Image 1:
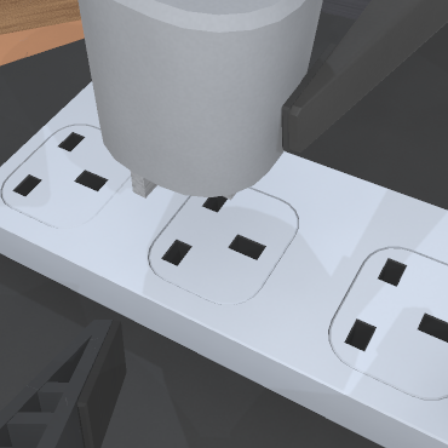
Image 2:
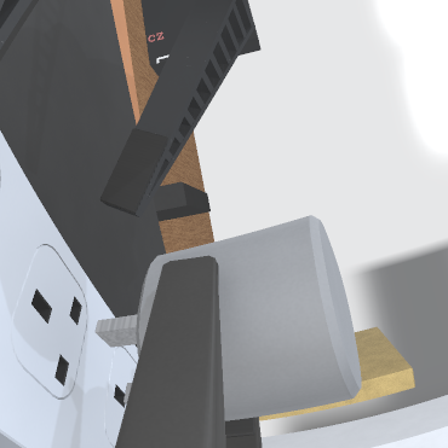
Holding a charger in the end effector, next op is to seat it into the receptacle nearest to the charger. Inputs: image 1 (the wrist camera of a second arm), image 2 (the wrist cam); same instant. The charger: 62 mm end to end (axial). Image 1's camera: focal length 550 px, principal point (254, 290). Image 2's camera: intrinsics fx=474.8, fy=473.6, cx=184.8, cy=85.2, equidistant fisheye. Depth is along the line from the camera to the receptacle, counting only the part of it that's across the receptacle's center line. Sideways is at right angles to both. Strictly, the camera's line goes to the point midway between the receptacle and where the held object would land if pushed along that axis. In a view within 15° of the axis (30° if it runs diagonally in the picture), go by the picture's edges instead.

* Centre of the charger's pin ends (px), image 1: (198, 178)
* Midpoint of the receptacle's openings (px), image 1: (224, 237)
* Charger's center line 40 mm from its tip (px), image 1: (201, 49)
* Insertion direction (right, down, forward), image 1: [0.04, 0.53, 0.85]
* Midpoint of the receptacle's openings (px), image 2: (54, 321)
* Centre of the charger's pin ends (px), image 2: (116, 347)
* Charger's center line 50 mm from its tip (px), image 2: (294, 316)
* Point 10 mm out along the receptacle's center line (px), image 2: (85, 319)
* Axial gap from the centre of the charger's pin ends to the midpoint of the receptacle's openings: 16.0 mm
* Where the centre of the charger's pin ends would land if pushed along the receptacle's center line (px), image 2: (66, 350)
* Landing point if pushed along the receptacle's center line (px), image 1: (205, 216)

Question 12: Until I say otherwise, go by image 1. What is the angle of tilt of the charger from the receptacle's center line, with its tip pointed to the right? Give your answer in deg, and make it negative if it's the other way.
-8.0

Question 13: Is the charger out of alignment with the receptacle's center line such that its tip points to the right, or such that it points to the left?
Left

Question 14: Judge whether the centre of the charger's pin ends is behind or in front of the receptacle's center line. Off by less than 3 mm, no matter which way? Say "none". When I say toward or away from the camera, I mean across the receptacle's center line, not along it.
Behind

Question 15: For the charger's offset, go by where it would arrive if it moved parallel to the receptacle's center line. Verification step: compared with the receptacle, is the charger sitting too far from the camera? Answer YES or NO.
YES

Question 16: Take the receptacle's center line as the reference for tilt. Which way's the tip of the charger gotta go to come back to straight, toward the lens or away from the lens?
Toward

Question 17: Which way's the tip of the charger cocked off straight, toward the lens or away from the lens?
Away

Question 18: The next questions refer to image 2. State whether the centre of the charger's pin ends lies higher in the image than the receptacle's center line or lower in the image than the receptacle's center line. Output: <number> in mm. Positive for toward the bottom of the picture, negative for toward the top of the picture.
8.8
